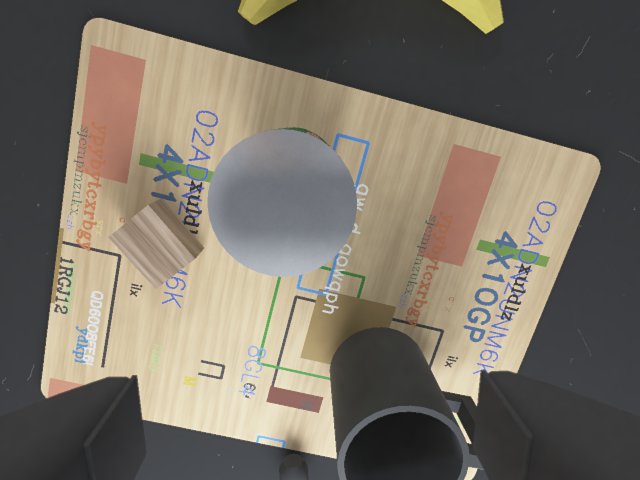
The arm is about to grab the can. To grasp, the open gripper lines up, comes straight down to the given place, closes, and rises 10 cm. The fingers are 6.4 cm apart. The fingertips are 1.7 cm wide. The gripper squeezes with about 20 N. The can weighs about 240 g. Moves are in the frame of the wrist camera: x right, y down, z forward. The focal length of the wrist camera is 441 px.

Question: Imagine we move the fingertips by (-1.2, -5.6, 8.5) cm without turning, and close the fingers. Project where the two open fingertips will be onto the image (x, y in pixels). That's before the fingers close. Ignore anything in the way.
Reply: (200, 179) and (367, 179)

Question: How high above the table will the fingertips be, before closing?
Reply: 11.8 cm

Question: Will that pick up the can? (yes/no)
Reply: yes
